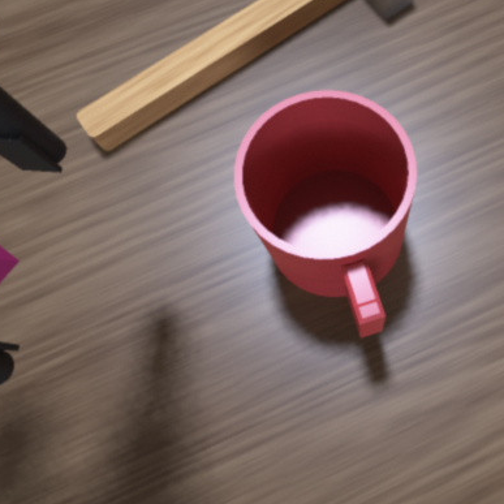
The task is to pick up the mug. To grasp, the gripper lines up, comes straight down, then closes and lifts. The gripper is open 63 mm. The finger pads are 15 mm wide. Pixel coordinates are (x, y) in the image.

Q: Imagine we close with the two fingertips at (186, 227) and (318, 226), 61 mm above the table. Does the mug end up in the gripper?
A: Yes.
